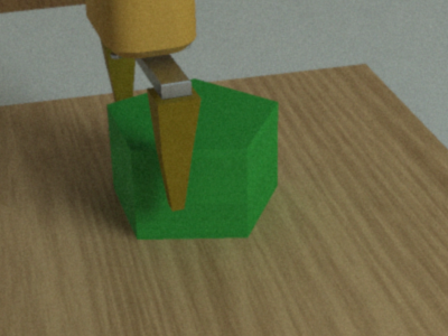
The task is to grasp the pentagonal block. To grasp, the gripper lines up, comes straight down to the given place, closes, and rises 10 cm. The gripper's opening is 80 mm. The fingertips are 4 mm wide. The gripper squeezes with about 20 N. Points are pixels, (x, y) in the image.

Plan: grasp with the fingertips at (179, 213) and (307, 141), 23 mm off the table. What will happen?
It slips out as the fingers close.
